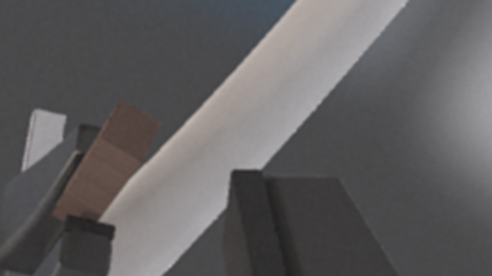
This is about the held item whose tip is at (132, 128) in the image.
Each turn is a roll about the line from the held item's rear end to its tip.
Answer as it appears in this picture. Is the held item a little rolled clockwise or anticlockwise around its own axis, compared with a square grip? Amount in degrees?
Clockwise, 19°
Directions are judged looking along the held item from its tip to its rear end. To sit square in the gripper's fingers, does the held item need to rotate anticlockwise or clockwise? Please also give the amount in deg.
Anticlockwise, 19°
